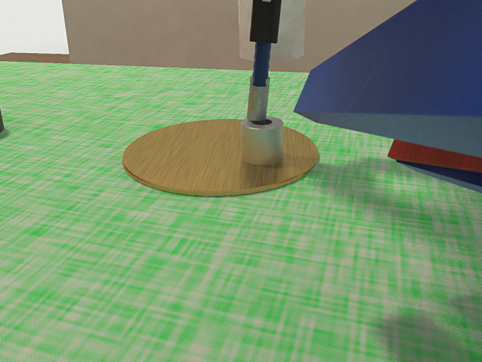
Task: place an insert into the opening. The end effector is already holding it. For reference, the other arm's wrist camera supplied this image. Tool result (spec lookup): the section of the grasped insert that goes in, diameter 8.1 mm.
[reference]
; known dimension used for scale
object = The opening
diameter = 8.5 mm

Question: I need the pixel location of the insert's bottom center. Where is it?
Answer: [256, 118]

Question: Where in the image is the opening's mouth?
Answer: [262, 121]

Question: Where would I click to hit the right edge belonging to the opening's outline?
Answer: [272, 121]

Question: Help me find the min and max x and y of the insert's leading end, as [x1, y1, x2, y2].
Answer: [247, 116, 265, 121]

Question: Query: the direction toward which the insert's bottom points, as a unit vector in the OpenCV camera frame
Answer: [-0.07, 0.96, 0.27]

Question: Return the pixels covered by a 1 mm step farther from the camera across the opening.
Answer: 0.7

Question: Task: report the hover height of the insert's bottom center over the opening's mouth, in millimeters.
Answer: 0.6 mm

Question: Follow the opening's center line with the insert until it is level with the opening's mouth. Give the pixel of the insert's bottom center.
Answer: [256, 120]

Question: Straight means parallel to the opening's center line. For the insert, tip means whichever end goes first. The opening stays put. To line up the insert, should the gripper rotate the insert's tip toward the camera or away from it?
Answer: Rotate the tip 4° away from the camera.

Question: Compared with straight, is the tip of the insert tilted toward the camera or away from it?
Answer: The tip is tilted 4° toward the camera.

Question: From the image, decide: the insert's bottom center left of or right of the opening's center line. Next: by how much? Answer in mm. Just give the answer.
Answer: left, 2.4 mm

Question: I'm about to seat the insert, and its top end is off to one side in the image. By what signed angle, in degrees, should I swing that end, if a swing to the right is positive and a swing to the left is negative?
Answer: -5°

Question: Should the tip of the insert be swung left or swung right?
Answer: It should be swung right.

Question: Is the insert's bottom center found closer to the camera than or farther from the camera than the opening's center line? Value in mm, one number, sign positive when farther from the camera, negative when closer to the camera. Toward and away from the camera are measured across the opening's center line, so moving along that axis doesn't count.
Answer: 2.3

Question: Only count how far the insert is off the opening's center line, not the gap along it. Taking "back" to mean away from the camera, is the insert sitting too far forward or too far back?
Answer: too far back

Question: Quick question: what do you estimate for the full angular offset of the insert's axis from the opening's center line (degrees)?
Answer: 7 deg
